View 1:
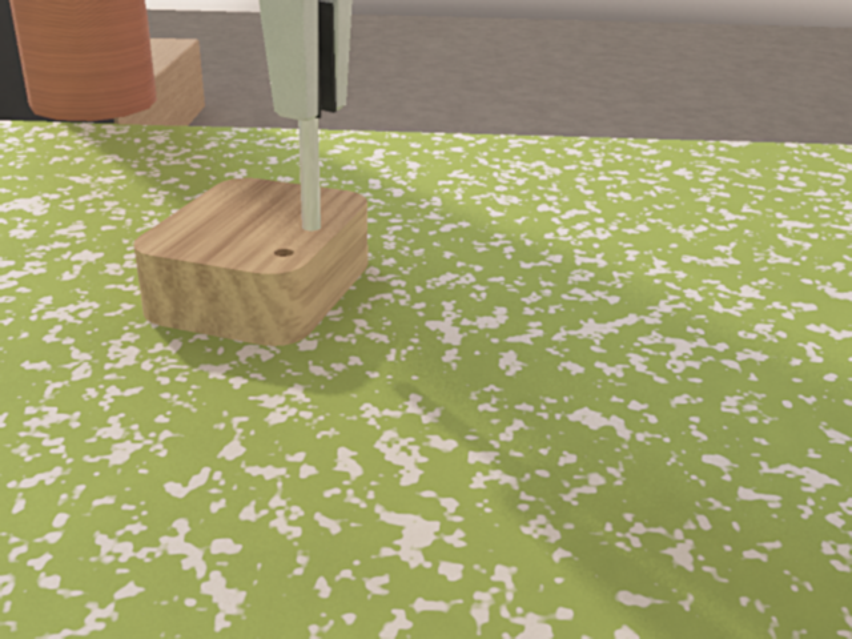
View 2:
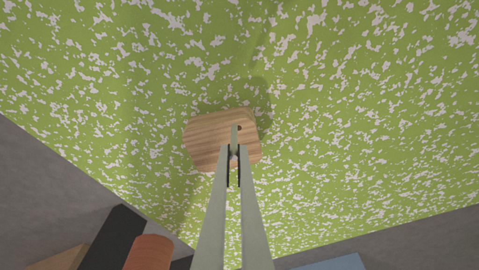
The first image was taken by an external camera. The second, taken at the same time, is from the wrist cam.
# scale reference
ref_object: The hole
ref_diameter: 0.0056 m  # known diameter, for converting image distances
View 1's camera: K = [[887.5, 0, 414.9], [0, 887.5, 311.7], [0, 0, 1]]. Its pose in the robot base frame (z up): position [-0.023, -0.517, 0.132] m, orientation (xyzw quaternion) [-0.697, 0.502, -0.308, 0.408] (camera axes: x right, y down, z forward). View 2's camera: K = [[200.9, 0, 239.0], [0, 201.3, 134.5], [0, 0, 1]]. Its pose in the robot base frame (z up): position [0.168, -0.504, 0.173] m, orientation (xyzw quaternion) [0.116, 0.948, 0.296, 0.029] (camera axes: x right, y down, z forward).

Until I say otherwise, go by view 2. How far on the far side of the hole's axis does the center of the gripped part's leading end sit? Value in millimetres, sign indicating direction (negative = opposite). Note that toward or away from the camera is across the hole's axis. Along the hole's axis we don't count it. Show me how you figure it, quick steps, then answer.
View 2: leading end at (234, 125), hole at (238, 128)
View 1: leading end at (311, 227), hole at (283, 252)
Let g be the gap along the axis, d the offset away from view 2's camera, and s the offset to the right in view 2
s ≈ -3.6 mm
In view 2 it looks -1.9 mm out along the axis: 0.54 g + 0.84 d + 0.02 s = -1.9
In view 1 it looks 6.8 mm out along the axis: 0.91 g + 0.27 d - 0.32 s = 6.8
Solving: g = 8.5 mm, d = -7.6 mm
So: -7.6
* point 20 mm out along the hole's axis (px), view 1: (280, 187)
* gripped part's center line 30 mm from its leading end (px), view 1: (308, 124)
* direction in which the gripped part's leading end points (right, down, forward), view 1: [-0.03, 0.88, 0.47]
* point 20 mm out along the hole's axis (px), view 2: (238, 141)
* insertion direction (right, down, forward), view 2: [-0.01, -0.57, 0.82]
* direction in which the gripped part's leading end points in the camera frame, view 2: [-0.01, -0.56, 0.83]
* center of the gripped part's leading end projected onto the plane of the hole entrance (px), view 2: (234, 120)
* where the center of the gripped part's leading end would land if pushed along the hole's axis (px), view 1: (312, 254)

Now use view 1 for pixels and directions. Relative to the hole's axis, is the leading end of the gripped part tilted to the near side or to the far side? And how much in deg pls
0°

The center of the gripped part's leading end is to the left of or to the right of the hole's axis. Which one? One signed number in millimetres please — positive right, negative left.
8.2

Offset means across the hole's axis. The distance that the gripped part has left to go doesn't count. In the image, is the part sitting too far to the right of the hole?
Yes
